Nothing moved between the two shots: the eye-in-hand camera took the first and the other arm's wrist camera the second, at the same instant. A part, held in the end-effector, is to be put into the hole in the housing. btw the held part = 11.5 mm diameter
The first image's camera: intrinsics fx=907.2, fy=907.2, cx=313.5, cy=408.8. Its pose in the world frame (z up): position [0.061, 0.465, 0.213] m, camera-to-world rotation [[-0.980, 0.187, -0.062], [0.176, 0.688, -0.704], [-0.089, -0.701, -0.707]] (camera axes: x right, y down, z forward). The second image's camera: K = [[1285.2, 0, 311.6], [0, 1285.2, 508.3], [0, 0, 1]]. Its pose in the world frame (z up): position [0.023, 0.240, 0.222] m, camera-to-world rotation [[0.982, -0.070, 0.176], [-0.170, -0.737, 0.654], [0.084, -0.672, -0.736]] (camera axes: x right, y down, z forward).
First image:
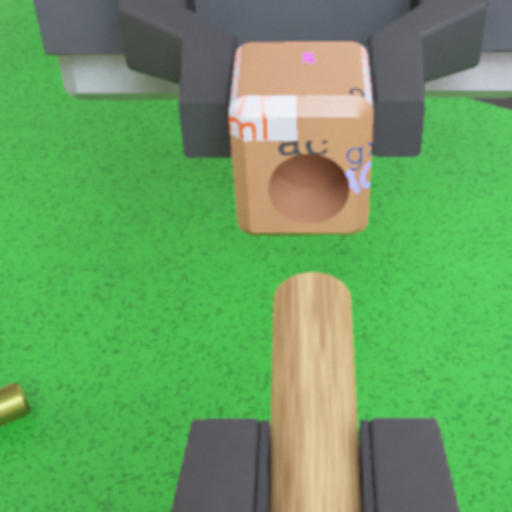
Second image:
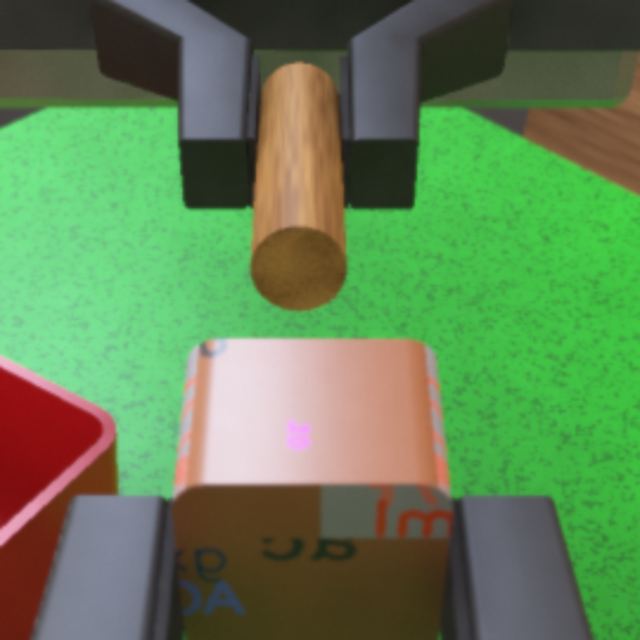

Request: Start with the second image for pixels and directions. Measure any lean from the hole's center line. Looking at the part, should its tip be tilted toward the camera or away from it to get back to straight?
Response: away
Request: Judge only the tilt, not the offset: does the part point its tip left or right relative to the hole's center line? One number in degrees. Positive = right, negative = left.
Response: 0
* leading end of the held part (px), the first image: [312, 301]
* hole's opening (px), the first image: [308, 189]
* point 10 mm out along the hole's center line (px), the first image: [309, 224]
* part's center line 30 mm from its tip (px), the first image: [314, 468]
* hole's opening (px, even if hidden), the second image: [300, 447]
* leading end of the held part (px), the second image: [298, 269]
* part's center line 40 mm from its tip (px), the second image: [299, 123]
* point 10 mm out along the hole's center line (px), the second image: [301, 383]
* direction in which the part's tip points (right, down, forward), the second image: [0.00, 0.66, -0.75]
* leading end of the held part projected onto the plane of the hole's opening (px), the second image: [296, 443]
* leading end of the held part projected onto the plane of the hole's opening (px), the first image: [311, 186]
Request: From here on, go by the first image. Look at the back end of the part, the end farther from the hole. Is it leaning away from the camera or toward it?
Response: Away
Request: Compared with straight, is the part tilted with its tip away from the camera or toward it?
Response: It's tilted with its tip toward the camera.
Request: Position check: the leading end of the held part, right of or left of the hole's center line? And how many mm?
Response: right, 0.4 mm
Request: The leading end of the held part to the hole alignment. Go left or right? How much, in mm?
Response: left, 0.4 mm
